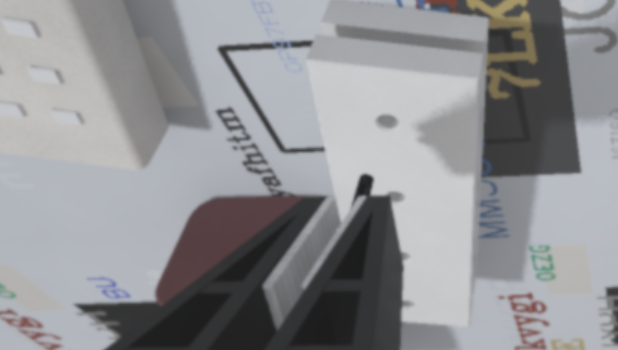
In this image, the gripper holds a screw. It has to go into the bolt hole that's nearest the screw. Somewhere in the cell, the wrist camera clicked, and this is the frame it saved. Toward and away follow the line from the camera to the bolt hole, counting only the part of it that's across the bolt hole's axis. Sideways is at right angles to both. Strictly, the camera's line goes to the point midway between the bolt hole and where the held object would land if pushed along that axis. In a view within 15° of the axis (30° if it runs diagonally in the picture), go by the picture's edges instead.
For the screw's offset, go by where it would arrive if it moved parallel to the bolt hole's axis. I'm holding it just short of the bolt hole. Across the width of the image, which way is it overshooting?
To the left.

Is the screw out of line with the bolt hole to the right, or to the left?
left

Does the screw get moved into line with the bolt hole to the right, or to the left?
right

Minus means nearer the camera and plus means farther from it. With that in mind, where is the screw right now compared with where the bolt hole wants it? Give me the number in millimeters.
+4.2 mm

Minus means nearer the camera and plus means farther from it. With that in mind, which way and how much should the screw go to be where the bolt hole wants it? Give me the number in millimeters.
-4.2 mm

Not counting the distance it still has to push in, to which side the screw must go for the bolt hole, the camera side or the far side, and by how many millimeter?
To the camera side, 4.2 mm.
